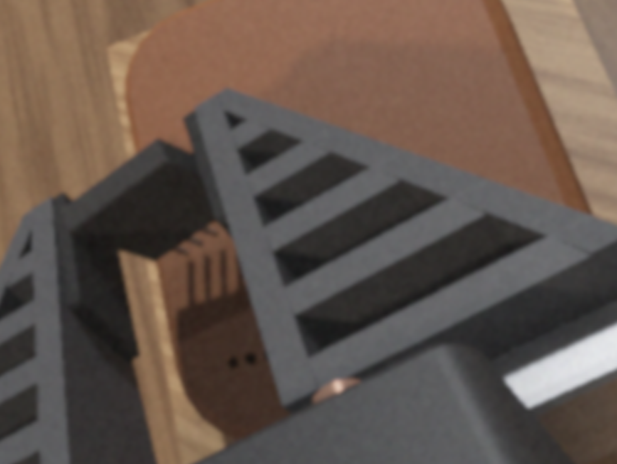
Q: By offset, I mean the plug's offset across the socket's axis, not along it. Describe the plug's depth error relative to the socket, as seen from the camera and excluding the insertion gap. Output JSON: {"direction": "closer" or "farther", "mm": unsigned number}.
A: {"direction": "farther", "mm": 13.4}

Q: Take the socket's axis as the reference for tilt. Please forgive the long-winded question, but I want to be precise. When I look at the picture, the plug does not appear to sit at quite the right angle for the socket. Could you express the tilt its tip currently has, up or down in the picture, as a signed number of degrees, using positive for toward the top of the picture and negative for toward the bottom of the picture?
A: +6°

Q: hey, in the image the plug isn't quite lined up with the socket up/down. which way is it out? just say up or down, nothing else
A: up

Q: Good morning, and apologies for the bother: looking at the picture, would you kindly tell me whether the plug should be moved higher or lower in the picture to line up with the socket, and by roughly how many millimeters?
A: Lower, by 10.7 mm

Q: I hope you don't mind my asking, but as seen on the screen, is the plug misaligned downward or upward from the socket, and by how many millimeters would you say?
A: Upward, 10.7 mm

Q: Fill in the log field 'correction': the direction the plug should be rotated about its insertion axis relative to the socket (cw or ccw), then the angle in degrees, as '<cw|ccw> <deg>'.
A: cw 14

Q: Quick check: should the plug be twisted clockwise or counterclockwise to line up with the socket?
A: clockwise

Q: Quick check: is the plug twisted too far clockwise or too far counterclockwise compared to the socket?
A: counterclockwise

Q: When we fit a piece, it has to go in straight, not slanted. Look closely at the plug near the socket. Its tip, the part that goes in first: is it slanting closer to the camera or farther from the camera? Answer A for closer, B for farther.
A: A

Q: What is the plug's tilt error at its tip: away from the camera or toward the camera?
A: The tip is off by 7° toward the camera.

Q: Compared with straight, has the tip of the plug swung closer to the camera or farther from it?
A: closer
